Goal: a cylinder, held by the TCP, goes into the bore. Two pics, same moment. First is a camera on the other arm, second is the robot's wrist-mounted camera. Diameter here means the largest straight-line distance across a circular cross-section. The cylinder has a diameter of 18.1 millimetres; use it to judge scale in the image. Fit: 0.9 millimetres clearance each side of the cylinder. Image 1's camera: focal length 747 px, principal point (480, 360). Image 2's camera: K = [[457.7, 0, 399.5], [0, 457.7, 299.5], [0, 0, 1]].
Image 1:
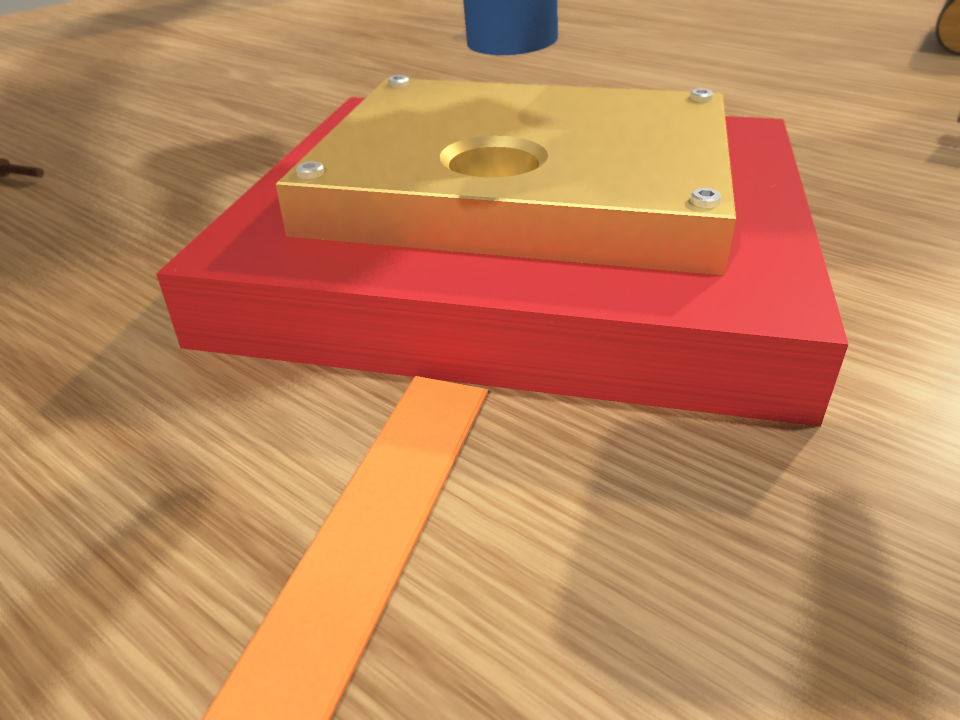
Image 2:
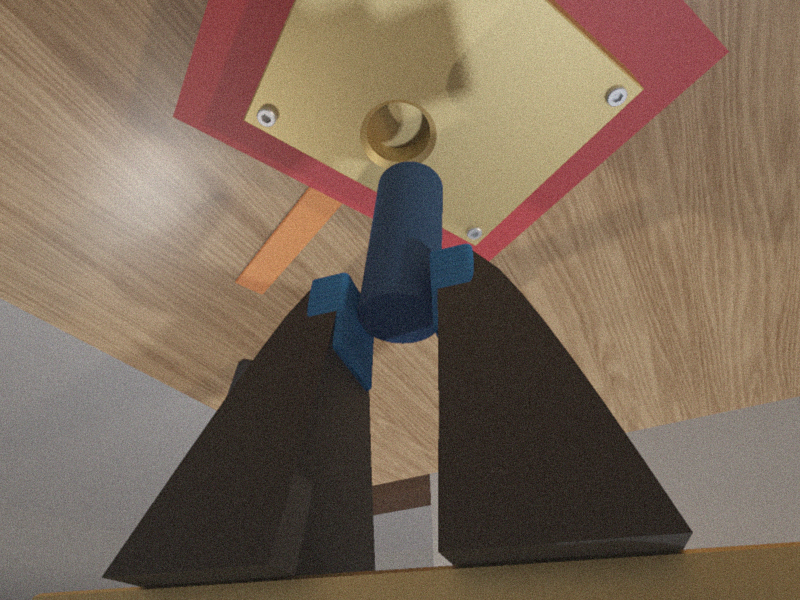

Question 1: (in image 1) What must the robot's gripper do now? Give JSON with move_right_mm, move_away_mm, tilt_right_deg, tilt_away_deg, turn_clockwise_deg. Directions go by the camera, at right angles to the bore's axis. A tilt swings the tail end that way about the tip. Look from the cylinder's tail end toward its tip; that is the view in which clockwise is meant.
{"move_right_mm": -3.9, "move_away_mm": 0.6, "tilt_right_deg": 3, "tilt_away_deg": 3, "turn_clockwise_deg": 0}
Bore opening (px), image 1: (493, 155)
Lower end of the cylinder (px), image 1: (512, 40)
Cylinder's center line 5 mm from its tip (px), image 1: (510, 13)
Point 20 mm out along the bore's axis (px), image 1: (492, 59)
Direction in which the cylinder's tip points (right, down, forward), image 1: [0.08, 0.77, 0.64]
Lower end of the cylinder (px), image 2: (410, 189)
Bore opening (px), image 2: (398, 137)
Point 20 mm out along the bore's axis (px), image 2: (398, 174)
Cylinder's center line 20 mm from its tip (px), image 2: (405, 239)
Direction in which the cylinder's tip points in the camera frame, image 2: [0.07, -0.77, 0.63]
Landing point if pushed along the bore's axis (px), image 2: (409, 143)
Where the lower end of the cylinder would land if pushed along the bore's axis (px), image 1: (511, 156)
